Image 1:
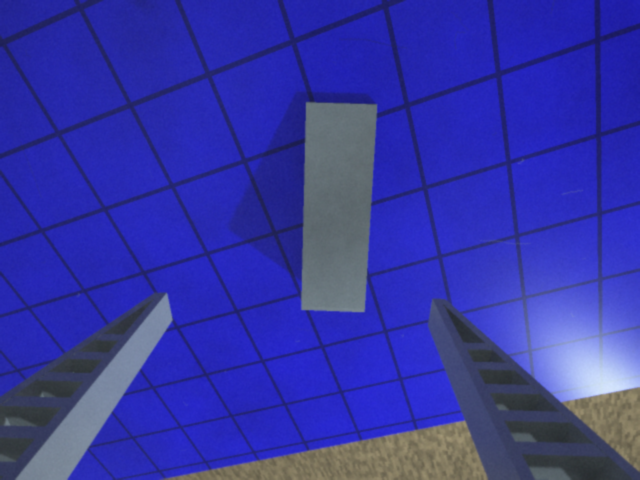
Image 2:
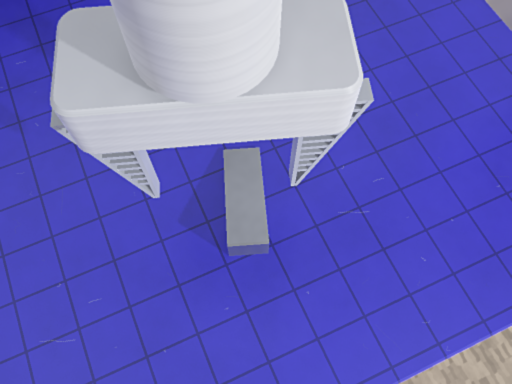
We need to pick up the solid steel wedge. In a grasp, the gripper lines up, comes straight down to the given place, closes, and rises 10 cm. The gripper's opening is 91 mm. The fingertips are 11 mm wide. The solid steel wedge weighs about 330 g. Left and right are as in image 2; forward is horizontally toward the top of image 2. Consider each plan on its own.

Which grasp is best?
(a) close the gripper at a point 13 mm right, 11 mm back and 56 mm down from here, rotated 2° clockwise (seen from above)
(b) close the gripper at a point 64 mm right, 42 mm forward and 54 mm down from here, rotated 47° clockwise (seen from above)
(a)

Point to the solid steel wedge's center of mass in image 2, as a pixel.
[245, 209]

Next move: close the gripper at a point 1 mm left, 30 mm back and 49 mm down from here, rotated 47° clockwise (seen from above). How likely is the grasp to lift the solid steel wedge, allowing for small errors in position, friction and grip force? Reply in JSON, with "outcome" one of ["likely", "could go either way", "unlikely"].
{"outcome": "unlikely"}

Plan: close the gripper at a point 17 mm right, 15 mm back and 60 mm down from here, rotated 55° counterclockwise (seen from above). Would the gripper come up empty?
Yes
